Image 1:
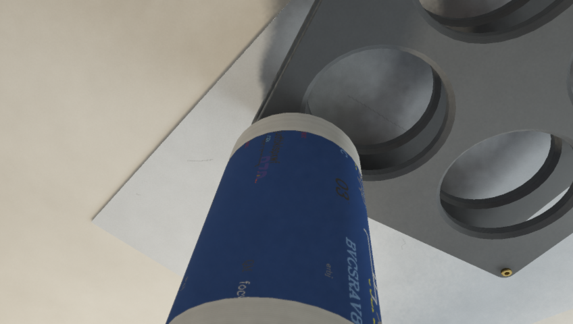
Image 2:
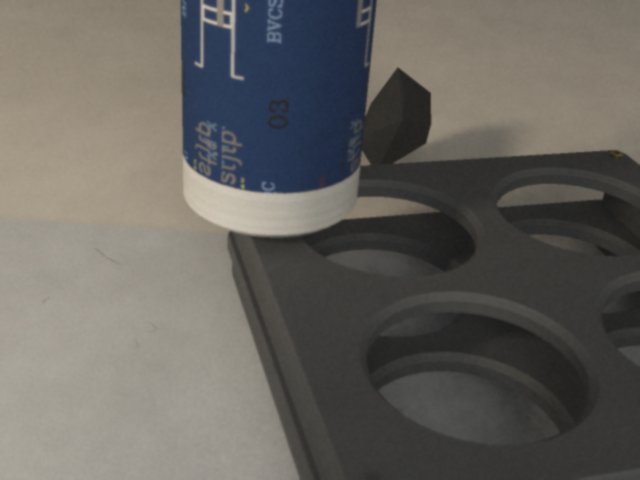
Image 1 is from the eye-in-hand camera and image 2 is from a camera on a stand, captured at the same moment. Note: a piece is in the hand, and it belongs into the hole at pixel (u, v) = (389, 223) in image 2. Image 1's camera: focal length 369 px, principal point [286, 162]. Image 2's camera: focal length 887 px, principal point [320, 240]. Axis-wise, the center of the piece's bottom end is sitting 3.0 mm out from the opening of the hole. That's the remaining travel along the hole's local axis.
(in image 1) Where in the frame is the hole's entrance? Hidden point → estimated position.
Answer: [375, 120]
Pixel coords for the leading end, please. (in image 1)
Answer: [294, 168]
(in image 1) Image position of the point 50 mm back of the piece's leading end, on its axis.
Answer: [284, 259]
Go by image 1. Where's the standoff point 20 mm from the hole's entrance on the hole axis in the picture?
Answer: [381, 147]
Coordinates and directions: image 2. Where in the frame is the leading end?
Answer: [270, 195]
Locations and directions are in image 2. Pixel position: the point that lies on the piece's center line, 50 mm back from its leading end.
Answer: [277, 44]
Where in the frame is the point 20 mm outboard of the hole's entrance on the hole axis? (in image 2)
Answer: [396, 166]
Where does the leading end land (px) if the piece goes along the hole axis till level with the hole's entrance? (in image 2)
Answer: [270, 204]
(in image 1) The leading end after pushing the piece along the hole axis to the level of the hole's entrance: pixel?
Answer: [295, 164]
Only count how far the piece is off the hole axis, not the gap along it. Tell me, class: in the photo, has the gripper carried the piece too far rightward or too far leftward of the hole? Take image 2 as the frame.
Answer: It has carried it too far leftward.
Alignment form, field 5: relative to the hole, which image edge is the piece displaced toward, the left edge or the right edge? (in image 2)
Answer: Left edge
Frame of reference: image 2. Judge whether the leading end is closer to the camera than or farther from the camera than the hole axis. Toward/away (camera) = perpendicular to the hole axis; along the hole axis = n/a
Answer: Farther
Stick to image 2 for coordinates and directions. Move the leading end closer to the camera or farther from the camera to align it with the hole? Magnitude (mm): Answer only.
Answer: Closer, 6.2 mm
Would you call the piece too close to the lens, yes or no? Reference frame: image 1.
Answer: No
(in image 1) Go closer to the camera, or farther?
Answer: Closer.
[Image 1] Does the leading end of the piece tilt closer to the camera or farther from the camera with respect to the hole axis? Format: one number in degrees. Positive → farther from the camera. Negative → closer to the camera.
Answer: 0
